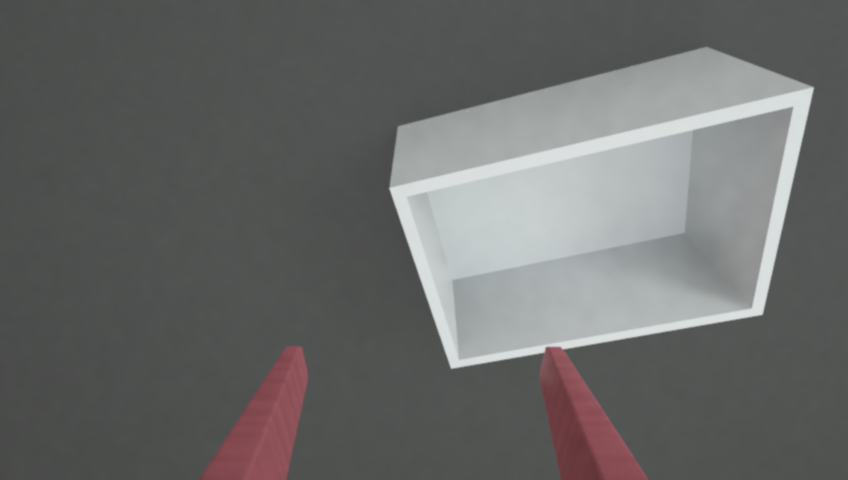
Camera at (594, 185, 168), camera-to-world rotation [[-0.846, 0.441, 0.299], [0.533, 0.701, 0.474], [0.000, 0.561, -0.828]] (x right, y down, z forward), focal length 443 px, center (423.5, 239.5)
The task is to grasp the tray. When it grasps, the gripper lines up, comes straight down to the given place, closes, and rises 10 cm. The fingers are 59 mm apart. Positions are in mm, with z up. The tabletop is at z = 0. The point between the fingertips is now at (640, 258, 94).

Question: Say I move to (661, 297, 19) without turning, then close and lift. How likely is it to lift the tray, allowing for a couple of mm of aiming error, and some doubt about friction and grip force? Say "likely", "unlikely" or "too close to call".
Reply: unlikely
